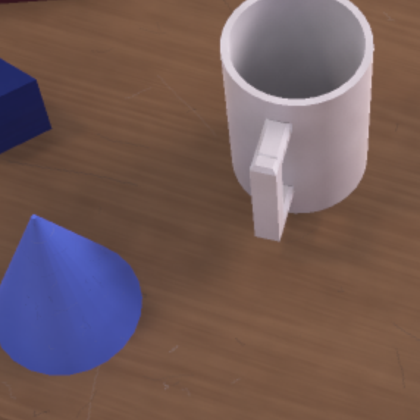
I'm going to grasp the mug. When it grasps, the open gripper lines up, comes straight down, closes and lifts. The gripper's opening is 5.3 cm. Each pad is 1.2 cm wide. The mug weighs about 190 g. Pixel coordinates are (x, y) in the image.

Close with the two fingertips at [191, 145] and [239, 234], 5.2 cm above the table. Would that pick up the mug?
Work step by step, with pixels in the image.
Way in: clear.
Between the pads: nothing. They close 0.6 cm to the side of it.
Answer: No.
